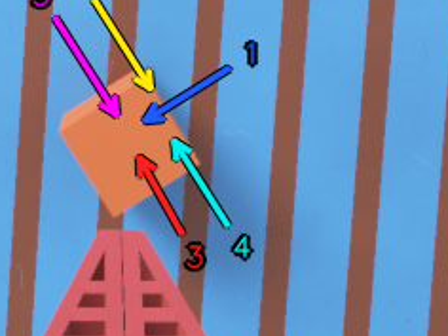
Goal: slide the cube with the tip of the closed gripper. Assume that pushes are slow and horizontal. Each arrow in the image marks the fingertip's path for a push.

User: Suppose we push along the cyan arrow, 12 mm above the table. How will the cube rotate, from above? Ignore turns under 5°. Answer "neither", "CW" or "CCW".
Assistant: CCW
